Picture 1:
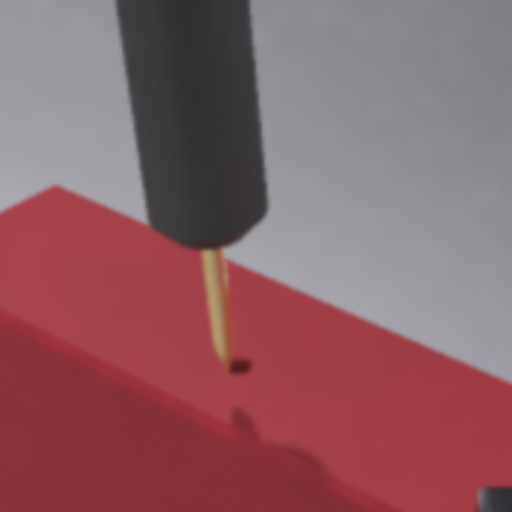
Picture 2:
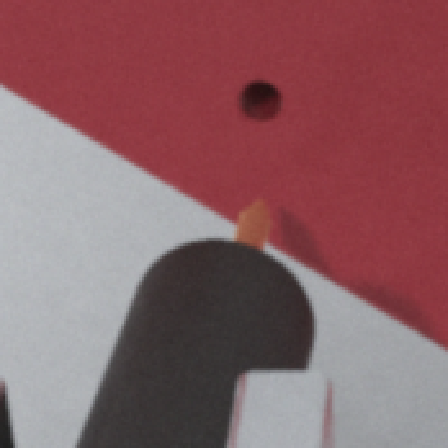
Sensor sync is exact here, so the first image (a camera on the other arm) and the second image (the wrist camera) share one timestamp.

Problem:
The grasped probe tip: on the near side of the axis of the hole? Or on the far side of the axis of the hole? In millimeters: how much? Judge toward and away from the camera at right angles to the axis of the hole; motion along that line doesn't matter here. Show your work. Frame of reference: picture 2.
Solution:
Picture 2: leading end at (261, 201), hole at (261, 103)
Picture 1: leading end at (227, 371), hole at (238, 365)
Let g be the gap along the axis, d the offset away from picture 2's camera, and s the offset to the right in picture 2
s ≈ 1.2 mm
In picture 2 it looks 5.9 mm out along the axis: 0.4 g + 0.91 d - 0.01 s = 5.9
In picture 1 it looks -0.5 mm out along the axis: 0.84 g - 0.49 d - 0.23 s = -0.5
Solving: g = 2.8 mm, d = 5.3 mm
Answer: far side, 5.3 mm
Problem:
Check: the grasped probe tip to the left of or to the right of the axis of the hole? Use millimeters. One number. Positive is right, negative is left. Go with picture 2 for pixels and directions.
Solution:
1.2
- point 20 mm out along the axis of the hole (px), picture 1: (227, 173)
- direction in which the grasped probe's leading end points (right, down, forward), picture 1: [0.08, 0.73, 0.68]
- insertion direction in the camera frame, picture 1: [0.03, 0.72, 0.69]
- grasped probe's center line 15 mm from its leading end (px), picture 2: (227, 312)
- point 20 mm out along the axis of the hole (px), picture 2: (231, 247)
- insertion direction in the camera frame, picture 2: [0.00, -0.60, 0.80]
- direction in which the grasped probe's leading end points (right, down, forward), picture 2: [0.05, -0.59, 0.81]
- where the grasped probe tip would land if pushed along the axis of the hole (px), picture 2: (265, 182)
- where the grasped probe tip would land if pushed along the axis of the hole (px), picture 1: (229, 396)
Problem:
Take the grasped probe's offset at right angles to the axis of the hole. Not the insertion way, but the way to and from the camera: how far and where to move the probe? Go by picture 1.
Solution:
5.3 mm farther from the camera
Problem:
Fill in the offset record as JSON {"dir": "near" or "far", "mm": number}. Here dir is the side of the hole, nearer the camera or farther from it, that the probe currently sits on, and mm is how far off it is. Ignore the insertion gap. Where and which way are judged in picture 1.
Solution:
{"dir": "near", "mm": 5.3}
